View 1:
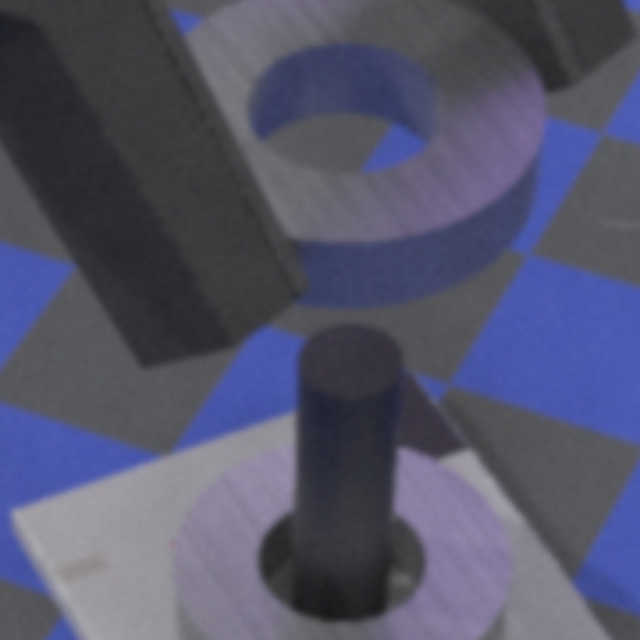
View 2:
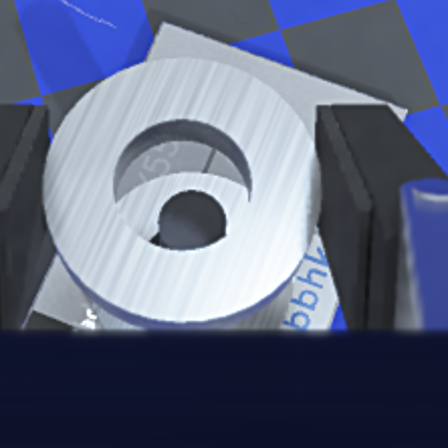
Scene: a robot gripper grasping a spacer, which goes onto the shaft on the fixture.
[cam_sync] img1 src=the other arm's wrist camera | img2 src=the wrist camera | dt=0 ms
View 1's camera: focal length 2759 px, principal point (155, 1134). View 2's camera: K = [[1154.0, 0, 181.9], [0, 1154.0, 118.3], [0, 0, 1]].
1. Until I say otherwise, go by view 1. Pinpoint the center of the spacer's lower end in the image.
(342, 177)
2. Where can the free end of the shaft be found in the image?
(350, 360)
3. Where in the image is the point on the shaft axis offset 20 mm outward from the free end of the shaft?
(358, 180)
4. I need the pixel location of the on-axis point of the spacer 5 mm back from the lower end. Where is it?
(344, 129)
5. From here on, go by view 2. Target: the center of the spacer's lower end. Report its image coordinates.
(182, 202)
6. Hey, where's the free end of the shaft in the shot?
(192, 222)
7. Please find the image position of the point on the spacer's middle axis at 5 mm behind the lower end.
(182, 189)
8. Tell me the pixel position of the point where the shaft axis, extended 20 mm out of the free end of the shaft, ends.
(193, 175)
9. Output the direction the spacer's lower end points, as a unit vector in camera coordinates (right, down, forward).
[0.00, 0.39, 0.92]
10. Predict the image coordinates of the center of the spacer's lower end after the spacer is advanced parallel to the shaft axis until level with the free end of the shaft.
(182, 242)
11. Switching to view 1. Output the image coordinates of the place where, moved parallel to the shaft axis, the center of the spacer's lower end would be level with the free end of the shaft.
(336, 337)
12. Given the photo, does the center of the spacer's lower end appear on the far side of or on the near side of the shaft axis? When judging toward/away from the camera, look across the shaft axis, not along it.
Far side
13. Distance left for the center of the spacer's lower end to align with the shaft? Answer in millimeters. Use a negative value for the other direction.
-1.4
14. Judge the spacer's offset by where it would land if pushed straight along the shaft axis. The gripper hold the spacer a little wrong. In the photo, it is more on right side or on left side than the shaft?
Left side
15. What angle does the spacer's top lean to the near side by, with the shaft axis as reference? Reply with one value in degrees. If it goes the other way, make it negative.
0.4
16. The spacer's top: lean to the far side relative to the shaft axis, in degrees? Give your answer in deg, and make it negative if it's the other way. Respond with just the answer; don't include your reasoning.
-0.4
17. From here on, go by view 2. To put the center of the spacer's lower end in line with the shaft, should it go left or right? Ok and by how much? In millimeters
Right, 1.4 mm
